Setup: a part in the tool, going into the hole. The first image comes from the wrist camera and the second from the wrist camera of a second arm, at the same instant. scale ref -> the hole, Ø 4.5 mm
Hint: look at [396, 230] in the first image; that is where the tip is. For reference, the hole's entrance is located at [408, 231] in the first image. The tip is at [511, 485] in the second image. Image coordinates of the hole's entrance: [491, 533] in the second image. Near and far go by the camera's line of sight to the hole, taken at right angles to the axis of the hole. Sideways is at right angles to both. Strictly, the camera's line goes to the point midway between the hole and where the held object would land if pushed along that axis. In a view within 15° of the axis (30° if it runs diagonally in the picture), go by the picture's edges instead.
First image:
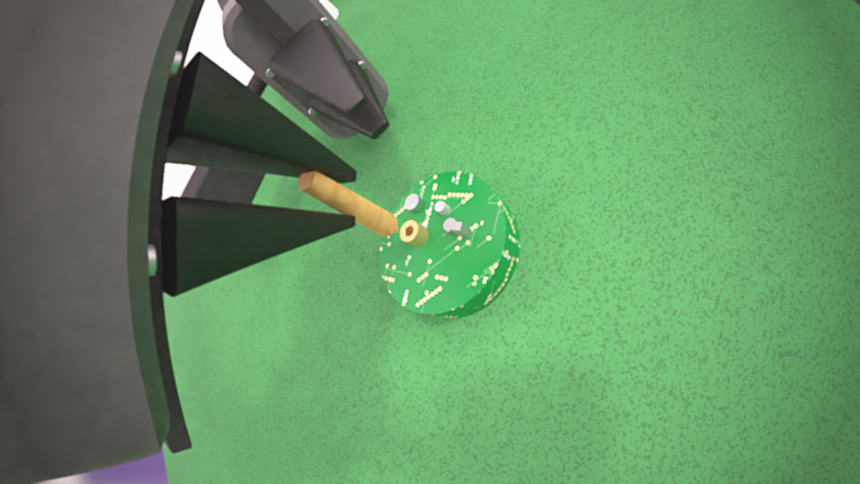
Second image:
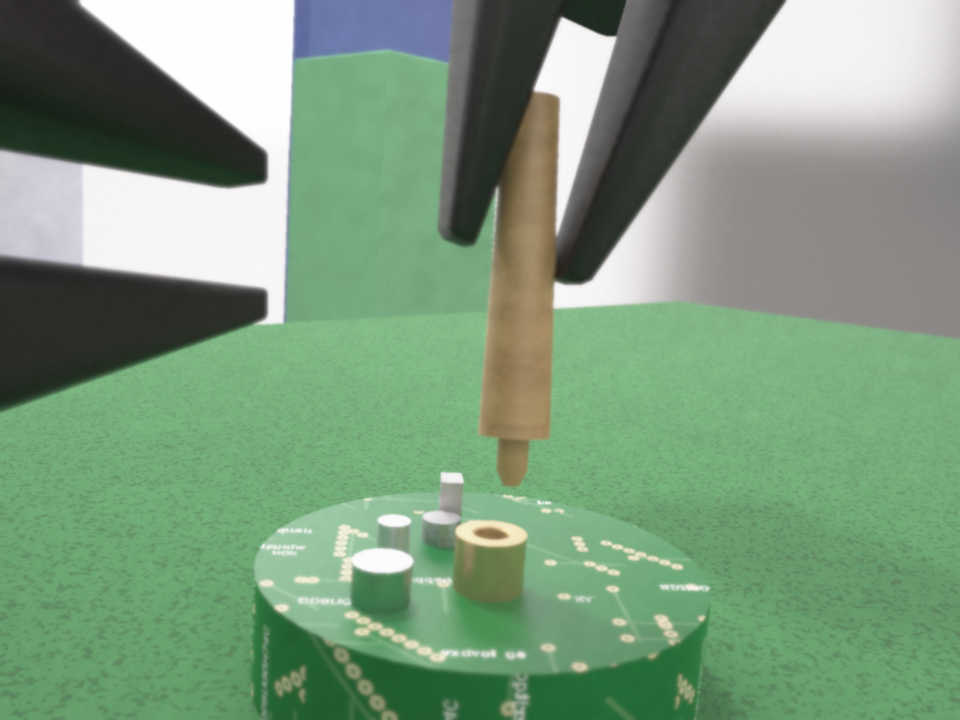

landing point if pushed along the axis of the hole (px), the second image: [507, 535]
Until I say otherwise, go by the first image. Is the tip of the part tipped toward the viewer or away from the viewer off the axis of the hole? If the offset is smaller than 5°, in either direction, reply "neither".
away
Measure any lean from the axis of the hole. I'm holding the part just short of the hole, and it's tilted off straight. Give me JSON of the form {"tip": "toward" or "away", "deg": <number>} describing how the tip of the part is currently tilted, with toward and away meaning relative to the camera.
{"tip": "away", "deg": 8}
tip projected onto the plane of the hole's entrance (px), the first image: [406, 235]
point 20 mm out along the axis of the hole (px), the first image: [375, 213]
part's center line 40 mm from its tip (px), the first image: [325, 189]
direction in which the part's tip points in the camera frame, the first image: [0.45, 0.27, 0.85]
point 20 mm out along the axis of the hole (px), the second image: [502, 377]
